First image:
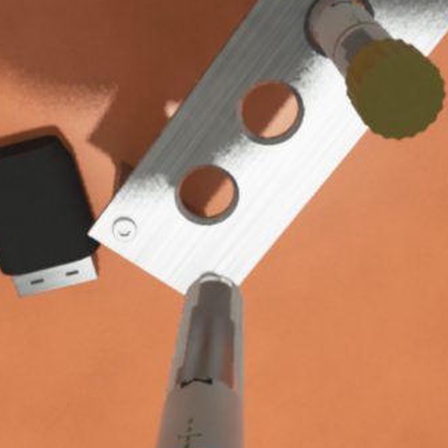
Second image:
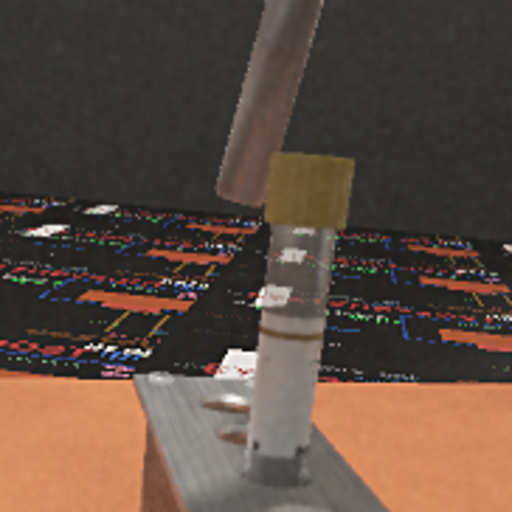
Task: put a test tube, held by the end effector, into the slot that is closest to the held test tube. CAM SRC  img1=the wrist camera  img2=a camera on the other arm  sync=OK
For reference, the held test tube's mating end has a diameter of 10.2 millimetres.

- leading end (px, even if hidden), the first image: [213, 301]
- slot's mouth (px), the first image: [206, 195]
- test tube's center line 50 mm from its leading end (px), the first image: [201, 429]
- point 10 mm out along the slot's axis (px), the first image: [209, 214]
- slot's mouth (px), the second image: [228, 403]
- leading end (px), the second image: [239, 200]
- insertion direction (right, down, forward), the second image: [-0.08, 0.94, 0.34]
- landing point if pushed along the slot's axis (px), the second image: [219, 399]
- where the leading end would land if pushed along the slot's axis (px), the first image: [203, 210]
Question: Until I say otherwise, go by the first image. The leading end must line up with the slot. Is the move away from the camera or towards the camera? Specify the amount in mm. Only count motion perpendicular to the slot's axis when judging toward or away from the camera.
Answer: towards, 3 mm
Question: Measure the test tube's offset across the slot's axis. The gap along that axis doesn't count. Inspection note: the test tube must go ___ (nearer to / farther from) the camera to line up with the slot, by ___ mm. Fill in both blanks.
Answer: Nearer to, 3 mm
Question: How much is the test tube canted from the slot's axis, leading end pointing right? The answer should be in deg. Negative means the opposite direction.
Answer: +4
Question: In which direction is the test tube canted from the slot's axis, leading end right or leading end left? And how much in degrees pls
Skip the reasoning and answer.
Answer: right, 4°
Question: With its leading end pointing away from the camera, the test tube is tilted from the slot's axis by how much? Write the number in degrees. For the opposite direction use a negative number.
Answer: +10
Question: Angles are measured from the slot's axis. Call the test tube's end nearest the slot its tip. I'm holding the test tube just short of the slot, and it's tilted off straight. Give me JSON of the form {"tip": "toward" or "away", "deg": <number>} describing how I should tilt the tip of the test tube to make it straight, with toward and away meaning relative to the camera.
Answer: {"tip": "toward", "deg": 10}
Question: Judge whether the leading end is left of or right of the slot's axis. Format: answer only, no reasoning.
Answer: left
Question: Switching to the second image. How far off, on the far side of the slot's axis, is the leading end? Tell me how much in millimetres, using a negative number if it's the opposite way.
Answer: +3
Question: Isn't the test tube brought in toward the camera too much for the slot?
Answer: No
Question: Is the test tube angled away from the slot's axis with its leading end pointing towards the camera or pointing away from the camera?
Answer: away
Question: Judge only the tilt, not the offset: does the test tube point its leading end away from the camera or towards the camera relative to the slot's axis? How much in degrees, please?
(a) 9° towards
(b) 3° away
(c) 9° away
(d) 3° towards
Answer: b
